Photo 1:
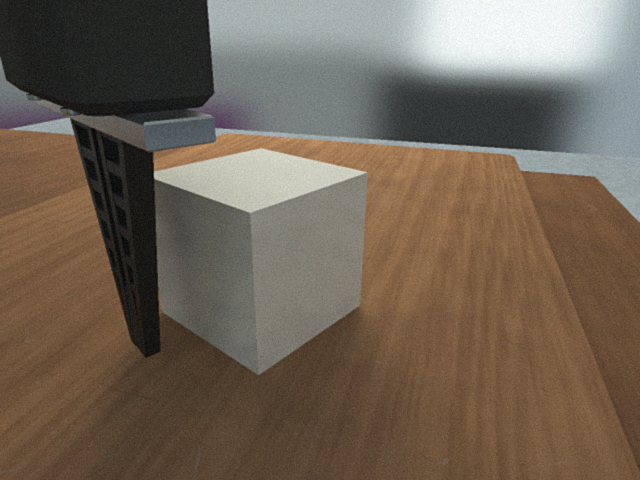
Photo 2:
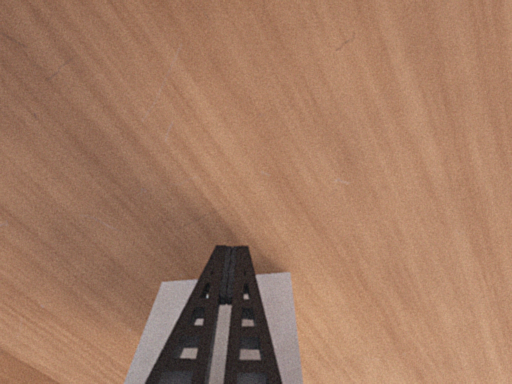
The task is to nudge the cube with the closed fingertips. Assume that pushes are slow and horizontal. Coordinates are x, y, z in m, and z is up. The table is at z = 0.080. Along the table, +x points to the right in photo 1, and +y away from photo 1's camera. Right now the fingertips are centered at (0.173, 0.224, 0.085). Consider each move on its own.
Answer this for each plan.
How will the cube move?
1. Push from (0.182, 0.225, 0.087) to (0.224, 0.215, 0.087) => It slides, and turns counterclockwise by about 15° (seen from above).
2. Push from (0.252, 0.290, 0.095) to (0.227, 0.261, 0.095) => It slides, and turns clockwise by about 10° (seen from above).
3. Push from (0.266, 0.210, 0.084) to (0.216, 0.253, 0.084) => It slides along with almost no turn.
